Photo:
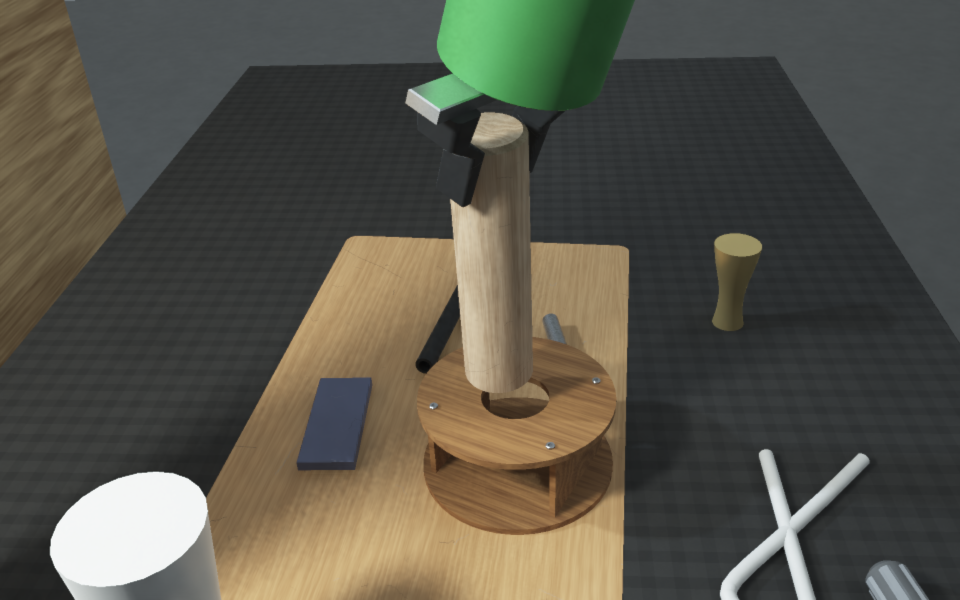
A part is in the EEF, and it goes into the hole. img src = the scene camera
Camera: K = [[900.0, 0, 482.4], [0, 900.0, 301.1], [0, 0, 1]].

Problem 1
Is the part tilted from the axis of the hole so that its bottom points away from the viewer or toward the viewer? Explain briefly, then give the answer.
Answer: If it were straight, the part would be seen about 52° from end-on
It's seen about 46° from end-on
Its back end leans 52 - 46 = 6° toward the viewer, so its bottom points away from the viewer
Answer: Away
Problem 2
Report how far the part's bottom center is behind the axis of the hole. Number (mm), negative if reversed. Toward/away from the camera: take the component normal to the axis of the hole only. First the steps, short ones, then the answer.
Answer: Bottom at (499, 371), hole at (515, 396)
Gap along the axis ≈ 15.3 mm
Pushed straight in, it lands at (500, 397)
Its miss has a component of 0.4 px toward the viewer
Scale that way ≈ 1.34 px/mm
Offset = 0.4 / 1.34 = 0.3 mm
Answer: -0.3
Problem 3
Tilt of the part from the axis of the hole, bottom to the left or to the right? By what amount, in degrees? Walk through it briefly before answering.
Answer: Bottom at (499, 371)
50 mm back along its center line: (494, 288)
If it were straight, that would be at (495, 281)
The difference has a component of 1.2 px to the left
At about 2.29 px/mm, that's 1.2 / 2.29 = 0.5 mm
Its back end leans asin(0.5 / 50) = 1° that way, so its bottom points to the right
Answer: 1° right
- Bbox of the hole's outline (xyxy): [481, 375, 549, 419]
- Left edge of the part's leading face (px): (469, 373)
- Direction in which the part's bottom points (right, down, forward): [0.05, 0.77, 0.63]
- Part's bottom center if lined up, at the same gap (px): (514, 371)
